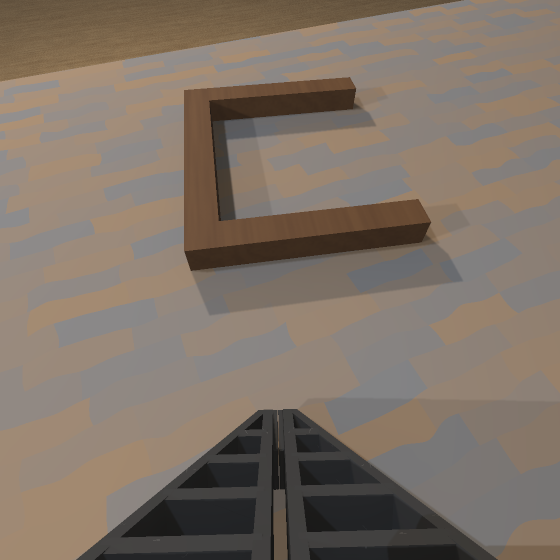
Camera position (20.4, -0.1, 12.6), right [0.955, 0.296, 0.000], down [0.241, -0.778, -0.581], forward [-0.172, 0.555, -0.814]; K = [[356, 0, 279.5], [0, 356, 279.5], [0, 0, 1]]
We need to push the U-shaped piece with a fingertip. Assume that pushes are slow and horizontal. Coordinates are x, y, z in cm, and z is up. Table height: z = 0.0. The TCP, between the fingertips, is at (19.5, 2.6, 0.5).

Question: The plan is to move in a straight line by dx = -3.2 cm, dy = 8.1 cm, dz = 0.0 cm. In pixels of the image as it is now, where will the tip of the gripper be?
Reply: (263, 229)

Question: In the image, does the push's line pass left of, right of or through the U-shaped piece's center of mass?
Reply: Through it

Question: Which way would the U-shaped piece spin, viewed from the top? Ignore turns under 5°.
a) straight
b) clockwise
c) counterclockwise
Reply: a
